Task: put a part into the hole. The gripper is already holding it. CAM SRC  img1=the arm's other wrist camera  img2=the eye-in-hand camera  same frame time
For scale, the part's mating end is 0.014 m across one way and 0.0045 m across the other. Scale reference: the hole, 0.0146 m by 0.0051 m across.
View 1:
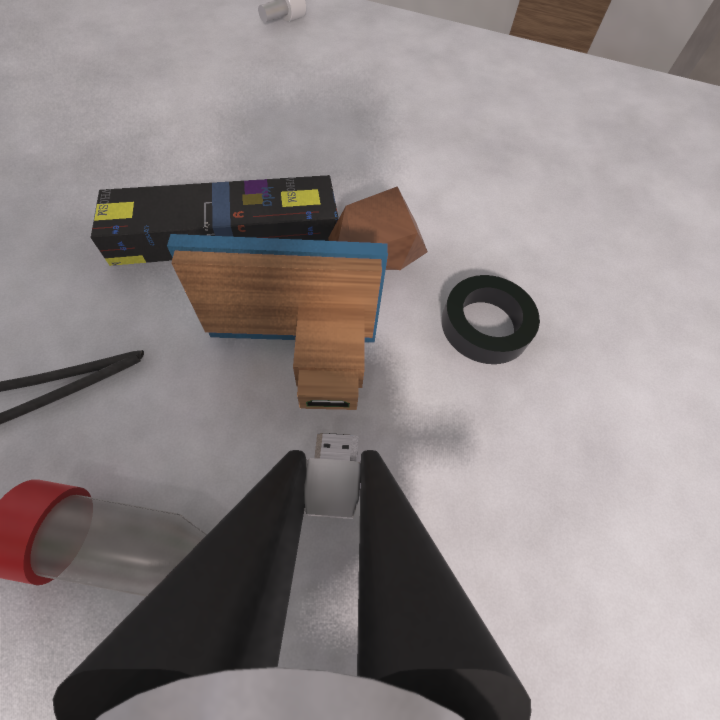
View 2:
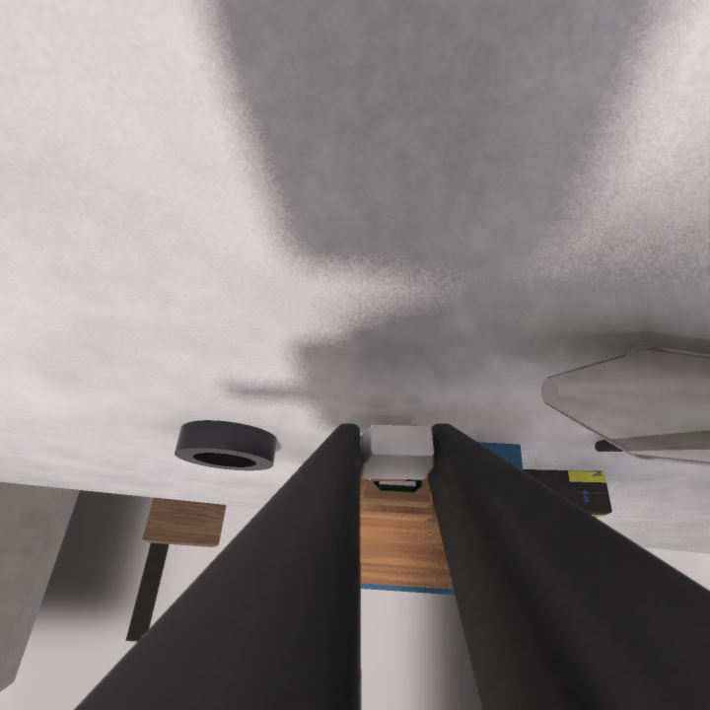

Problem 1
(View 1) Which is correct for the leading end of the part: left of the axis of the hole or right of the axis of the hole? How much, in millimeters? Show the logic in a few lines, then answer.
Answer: Tip at (337, 435), hole at (327, 403)
Gap along the axis ≈ 11.5 mm
Pushed straight in, it lands at (338, 403)
Its miss has a component of 11.0 px right
Scale that way ≈ 2.85 px/mm
Offset = 11.0 / 2.85 = 3.9 mm
=> Right, 3.9 mm
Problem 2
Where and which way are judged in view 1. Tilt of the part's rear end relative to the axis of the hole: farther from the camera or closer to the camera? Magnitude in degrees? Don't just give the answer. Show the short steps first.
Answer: If it were straight, the part would be seen about 71° from end-on
It's seen about 77° from end-on
Its rear end leans 77 - 71 = 6° farther from the camera, so its tip points closer to the camera
=> Farther, 6 deg
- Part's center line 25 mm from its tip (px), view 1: (330, 513)
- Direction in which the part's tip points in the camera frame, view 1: [0.07, -0.91, 0.40]
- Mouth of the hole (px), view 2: (397, 482)
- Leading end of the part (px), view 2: (387, 473)
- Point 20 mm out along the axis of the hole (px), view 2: (403, 468)
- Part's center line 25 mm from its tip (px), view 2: (401, 441)
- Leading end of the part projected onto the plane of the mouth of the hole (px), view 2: (385, 480)
